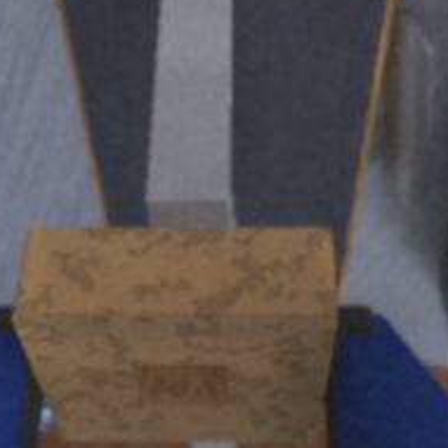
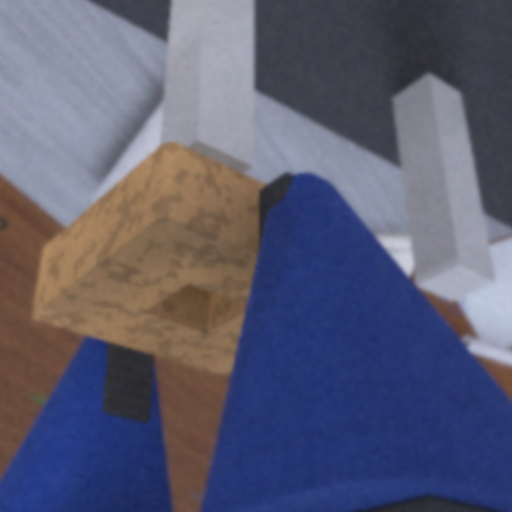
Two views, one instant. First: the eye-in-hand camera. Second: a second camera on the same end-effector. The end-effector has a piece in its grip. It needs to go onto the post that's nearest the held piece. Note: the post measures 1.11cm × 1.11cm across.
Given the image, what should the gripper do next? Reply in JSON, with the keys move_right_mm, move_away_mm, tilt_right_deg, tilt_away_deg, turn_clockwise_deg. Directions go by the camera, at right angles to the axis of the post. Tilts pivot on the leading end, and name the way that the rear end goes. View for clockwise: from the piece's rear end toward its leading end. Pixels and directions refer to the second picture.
{"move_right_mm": 0.2, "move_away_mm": 0.1, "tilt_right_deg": 0, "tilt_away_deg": 0, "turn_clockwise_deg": 0}

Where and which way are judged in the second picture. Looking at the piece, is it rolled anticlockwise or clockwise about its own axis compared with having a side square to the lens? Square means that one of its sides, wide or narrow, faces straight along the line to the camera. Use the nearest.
clockwise
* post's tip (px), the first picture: [189, 225]
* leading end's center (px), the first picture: [185, 306]
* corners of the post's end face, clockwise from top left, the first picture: [146, 201], [227, 200], [228, 247], [152, 247]
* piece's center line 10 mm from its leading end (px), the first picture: [182, 374]
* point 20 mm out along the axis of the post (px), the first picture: [183, 351]
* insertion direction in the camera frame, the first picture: [0.01, -0.84, 0.55]
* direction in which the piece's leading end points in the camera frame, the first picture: [0.02, -0.84, 0.55]
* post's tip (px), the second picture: [205, 169]
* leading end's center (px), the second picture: [201, 240]
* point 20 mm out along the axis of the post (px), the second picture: [200, 279]
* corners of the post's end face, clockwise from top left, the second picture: [157, 172], [197, 139], [253, 166], [212, 196]
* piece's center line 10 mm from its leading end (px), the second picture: [198, 299]
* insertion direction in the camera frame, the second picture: [0.01, -0.84, 0.55]
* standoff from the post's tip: 13.4 mm
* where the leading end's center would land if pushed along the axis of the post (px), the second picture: [204, 169]
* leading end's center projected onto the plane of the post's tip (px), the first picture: [188, 224]
